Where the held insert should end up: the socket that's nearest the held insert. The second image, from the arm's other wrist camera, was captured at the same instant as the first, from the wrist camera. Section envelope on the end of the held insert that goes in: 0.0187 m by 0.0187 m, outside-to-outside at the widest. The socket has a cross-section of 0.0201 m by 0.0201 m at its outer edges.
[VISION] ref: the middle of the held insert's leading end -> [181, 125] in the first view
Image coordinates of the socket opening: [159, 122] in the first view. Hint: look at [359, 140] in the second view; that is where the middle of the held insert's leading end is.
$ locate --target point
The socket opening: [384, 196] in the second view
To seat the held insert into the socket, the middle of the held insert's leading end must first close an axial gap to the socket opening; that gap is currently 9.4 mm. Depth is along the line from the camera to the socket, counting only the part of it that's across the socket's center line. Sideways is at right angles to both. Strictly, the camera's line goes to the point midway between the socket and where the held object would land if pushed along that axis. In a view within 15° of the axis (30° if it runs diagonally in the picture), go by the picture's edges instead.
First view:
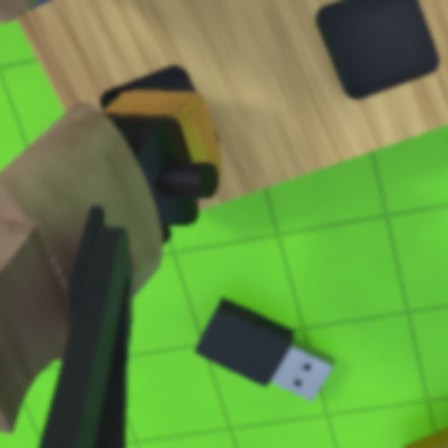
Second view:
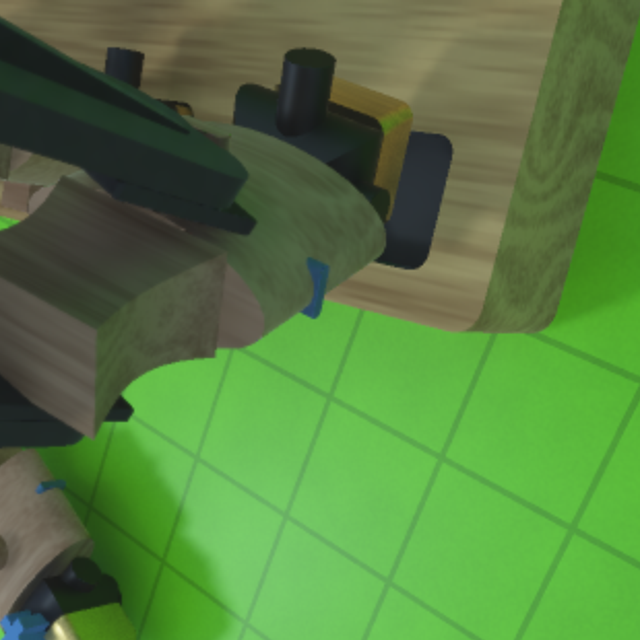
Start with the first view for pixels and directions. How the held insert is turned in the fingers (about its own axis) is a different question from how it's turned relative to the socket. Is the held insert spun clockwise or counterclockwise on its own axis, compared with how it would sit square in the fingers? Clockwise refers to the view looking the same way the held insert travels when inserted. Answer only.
counterclockwise

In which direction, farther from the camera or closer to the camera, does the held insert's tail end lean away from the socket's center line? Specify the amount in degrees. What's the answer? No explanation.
farther, 22.2°

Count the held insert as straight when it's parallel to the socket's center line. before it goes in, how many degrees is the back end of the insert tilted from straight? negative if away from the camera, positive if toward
-22.2°

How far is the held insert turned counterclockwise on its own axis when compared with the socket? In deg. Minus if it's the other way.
-13.0

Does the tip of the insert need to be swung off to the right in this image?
No.

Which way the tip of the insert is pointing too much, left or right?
It points too much to the right.

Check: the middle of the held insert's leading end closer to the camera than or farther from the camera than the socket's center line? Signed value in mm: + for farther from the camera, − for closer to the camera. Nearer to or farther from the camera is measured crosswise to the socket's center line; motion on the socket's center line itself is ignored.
-6

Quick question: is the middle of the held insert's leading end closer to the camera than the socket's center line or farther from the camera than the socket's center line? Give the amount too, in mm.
closer, 6 mm
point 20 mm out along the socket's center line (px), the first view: [136, 158]
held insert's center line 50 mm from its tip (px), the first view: [28, 283]
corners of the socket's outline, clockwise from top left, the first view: [94, 94], [182, 60], [223, 149], [137, 180]
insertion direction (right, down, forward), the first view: [0.10, -0.47, 0.88]
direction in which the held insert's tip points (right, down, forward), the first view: [0.43, -0.61, 0.66]
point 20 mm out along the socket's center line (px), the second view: [307, 182]
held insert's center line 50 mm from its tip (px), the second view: [136, 266]
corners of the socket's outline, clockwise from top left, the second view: [345, 122], [457, 136], [424, 273], [319, 250]
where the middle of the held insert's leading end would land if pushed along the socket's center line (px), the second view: [393, 148]
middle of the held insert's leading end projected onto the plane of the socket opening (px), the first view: [190, 109]

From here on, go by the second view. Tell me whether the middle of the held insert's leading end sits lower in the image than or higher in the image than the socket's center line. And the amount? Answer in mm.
higher, 7 mm
